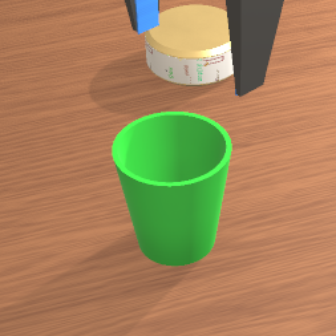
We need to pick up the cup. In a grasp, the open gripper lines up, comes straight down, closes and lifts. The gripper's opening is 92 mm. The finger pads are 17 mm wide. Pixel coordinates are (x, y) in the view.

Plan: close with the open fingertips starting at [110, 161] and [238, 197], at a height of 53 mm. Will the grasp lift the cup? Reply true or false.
true
